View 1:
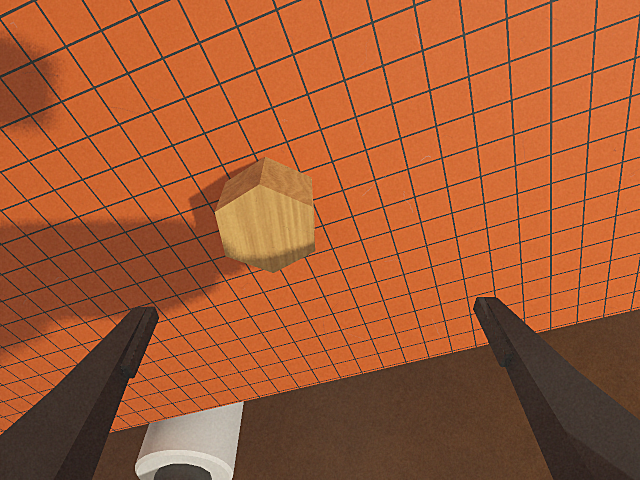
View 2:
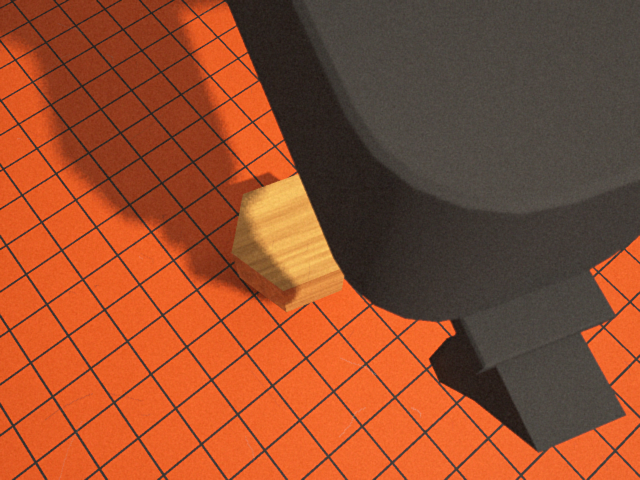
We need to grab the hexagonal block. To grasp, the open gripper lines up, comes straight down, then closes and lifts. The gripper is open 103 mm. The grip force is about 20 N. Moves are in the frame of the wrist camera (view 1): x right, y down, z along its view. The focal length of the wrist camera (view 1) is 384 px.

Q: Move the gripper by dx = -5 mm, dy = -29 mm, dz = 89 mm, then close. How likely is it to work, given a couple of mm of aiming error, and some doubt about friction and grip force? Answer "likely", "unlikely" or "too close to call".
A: too close to call
